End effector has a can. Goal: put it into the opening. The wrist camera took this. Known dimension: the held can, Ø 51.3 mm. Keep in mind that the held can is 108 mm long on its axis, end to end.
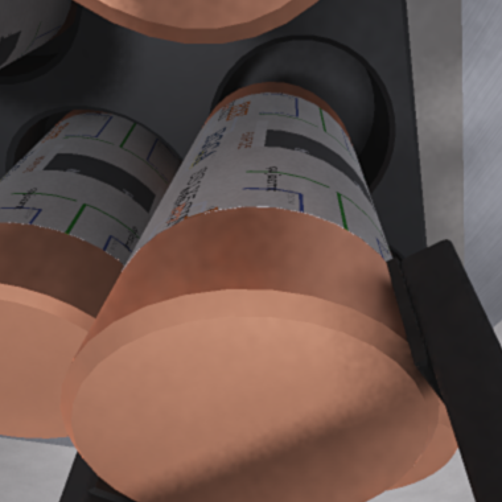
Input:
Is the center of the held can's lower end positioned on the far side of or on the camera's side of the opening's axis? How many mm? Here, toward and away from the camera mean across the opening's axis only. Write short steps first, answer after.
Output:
Leading end at [277, 165], opening at [303, 144]
Gap along the axis ≈ 4.6 mm
Pushed straight in, it lands at [276, 160]
Its miss has a component of 12.6 px away from the camera
Scale that way ≈ 2.91 px/mm
Offset = 12.6 / 2.91 = 4.3 mm
Final answer: far side, 4.3 mm

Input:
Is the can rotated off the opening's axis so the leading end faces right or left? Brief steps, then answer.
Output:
Leading end at [277, 165]
50 mm back along its center line: [272, 239]
If it were straight, that would be at [282, 250]
The difference has a component of 8.7 px left
At about 4.05 px/mm, that's 8.7 / 4.05 = 2.1 mm
Its rear end leans asin(2.1 / 50) = 2° that way, so its leading end points right
Final answer: right

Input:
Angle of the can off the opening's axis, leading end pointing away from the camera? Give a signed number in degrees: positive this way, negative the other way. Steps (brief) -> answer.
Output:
If it were straight, the can would be seen about 24° from end-on
It's seen about 20° from end-on
Its rear end leans 24 - 20 = 4° towards the camera, so its leading end points away from the camera
Final answer: 4

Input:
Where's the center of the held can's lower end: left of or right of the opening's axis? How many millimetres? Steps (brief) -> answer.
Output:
Leading end at [277, 165], opening at [303, 144]
Gap along the axis ≈ 4.6 mm
Pushed straight in, it lands at [276, 160]
Its miss has a component of 28.8 px left
Scale that way ≈ 2.93 px/mm
Offset = 28.8 / 2.93 = 9.8 mm
Final answer: left, 9.8 mm
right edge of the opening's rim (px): [390, 134]
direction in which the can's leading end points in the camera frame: [-0.06, -0.63, 0.77]
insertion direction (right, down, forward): [-0.11, -0.68, 0.73]
